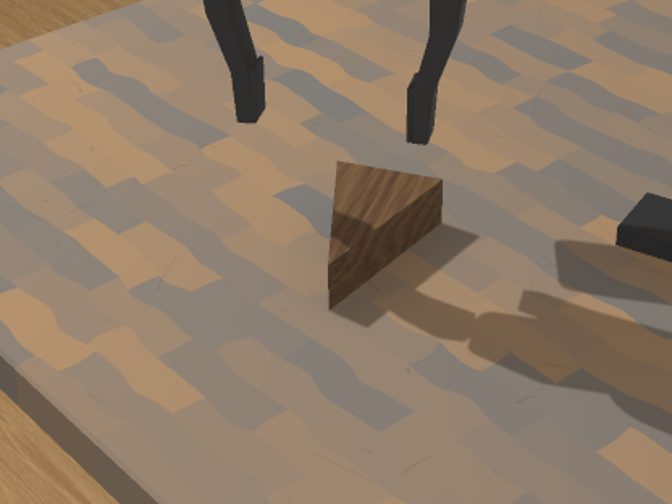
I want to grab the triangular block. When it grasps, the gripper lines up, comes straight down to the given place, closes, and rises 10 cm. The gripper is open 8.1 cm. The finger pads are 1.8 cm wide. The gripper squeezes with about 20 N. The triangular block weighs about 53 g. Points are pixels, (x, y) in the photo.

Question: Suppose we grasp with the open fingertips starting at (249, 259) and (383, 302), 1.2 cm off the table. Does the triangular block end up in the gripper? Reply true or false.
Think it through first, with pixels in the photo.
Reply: Way in: clear.
The fingers overlap it by 1.7 cm from their tips.
Width at the pads: 0.8 cm
Once gripped, the pads press on it about 15° from head-on.
Weight: about 53 g
Center of mass: (370, 221), 5.8 cm horizontally from the middle of where it's gripped
The pads can hold that.
Answer: true
